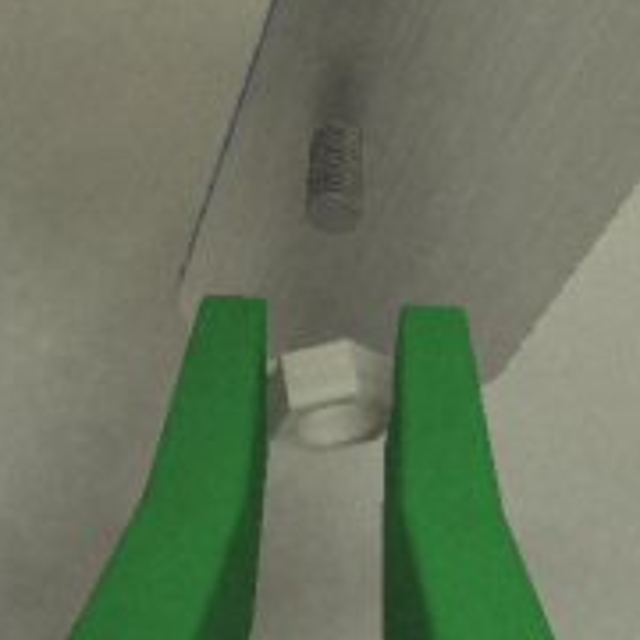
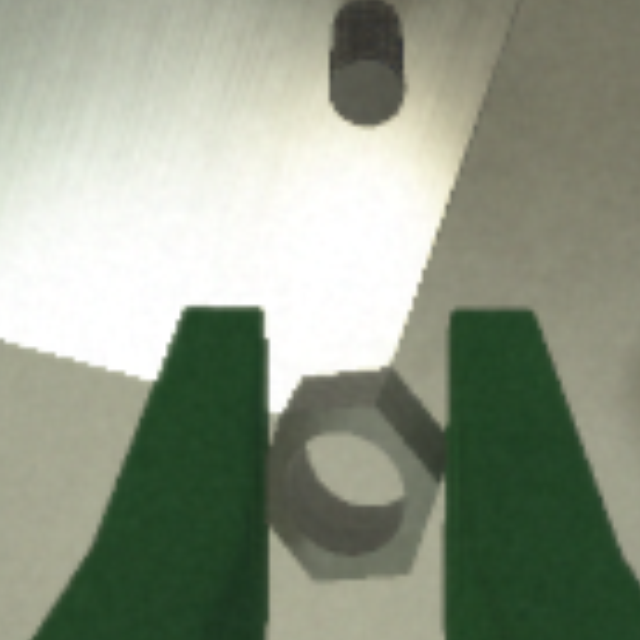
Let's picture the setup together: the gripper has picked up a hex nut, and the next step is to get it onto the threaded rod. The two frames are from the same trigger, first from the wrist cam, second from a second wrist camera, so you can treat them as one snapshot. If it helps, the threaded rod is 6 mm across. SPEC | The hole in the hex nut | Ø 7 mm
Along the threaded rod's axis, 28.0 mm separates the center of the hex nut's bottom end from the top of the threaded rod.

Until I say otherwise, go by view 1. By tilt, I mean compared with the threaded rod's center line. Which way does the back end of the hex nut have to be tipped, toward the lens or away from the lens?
Toward the lens
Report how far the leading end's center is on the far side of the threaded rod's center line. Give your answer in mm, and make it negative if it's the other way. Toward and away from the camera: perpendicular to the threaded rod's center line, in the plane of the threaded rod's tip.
-8.9
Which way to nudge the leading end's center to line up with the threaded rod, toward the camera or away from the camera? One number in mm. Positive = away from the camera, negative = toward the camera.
8.9
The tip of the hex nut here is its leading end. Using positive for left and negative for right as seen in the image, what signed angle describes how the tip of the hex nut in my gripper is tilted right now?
12°
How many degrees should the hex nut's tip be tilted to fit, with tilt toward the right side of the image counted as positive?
12°
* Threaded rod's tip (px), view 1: [333, 215]
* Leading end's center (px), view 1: [325, 370]
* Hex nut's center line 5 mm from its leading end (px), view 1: [335, 424]
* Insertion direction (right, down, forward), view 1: [0.04, -0.78, 0.63]
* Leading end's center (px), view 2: [363, 448]
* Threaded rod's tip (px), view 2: [366, 93]
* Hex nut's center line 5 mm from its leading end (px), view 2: [344, 493]
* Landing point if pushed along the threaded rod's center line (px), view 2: [364, 200]
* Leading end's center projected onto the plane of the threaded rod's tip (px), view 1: [337, 149]
